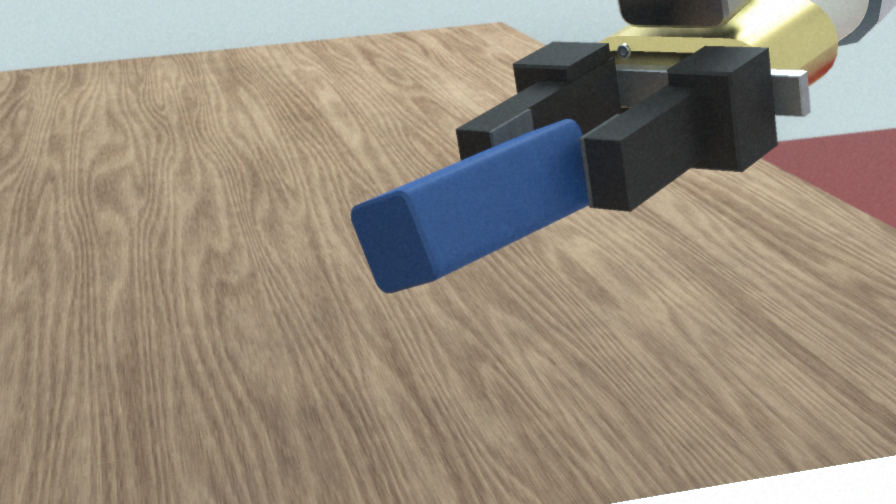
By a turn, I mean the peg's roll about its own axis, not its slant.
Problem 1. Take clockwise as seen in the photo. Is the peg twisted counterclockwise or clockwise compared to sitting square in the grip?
counterclockwise
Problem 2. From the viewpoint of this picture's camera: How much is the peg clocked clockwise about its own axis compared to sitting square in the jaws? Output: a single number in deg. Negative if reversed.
-20
